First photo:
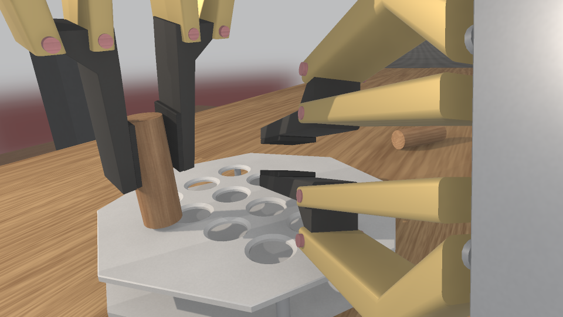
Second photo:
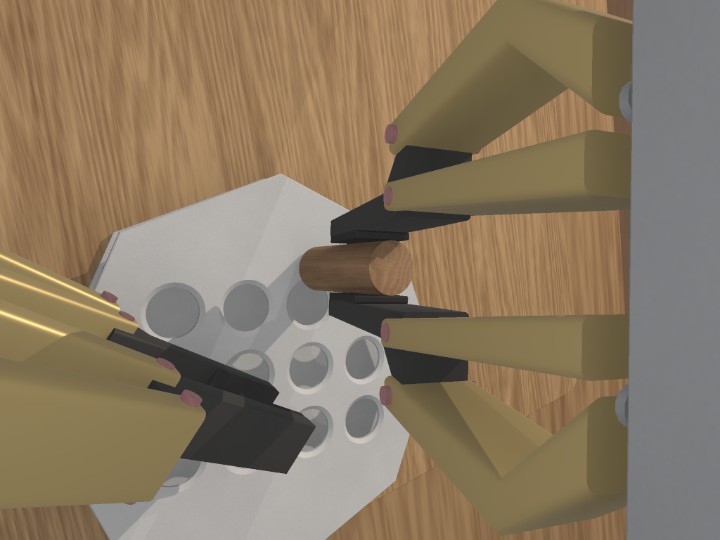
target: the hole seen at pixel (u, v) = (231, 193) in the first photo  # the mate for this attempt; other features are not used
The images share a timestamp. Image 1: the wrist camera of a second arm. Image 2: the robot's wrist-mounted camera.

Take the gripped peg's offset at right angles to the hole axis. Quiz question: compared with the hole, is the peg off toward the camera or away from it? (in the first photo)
Toward it
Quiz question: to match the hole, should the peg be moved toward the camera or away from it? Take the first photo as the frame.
Away from it
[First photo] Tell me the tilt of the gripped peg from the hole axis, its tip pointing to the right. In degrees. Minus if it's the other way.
2.0
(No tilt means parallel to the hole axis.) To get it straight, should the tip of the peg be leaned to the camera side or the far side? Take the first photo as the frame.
Lean it 1.6° to the camera side.
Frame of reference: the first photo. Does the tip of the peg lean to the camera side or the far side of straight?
It leans to the far side, by 1.6°.
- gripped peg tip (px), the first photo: [163, 218]
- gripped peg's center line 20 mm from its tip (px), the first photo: [154, 180]
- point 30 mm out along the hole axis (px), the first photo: [226, 142]
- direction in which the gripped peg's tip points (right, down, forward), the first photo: [0.07, 0.93, 0.36]
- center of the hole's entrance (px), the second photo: [310, 368]
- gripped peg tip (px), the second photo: [318, 268]
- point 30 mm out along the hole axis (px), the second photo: [349, 385]
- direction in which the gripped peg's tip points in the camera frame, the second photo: [-0.55, 0.00, 0.84]
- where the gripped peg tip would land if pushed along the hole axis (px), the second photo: [316, 268]
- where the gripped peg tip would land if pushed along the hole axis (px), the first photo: [164, 222]
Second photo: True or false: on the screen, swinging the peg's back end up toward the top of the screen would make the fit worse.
True
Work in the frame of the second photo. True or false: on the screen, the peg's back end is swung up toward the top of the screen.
True
